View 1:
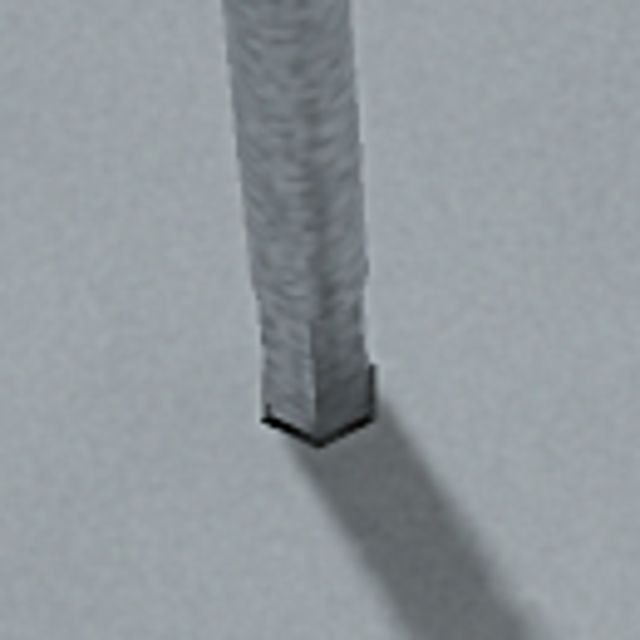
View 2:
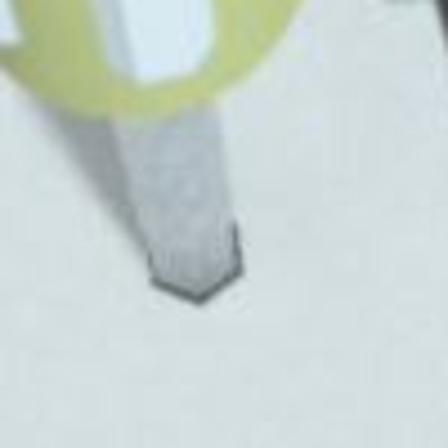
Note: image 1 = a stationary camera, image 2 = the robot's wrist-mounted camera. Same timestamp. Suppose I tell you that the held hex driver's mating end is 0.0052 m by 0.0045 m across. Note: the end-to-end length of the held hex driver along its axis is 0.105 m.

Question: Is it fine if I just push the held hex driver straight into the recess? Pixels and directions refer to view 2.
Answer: Yes. It's lined up and straight, so guide it straight in.
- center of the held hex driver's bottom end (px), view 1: [319, 393]
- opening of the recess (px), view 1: [319, 393]
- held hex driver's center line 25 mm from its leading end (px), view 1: [291, 66]
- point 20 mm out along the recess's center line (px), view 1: [298, 136]
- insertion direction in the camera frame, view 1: [-0.01, 0.50, 0.87]
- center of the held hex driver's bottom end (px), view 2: [194, 252]
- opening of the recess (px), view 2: [194, 254]
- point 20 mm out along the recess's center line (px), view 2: [173, 152]
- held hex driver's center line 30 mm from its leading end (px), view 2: [160, 86]
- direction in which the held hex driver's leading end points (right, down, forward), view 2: [0.05, 0.42, 0.90]
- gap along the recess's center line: 0.2 mm
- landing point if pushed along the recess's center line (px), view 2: [194, 253]
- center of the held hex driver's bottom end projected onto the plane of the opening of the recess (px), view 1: [319, 395]
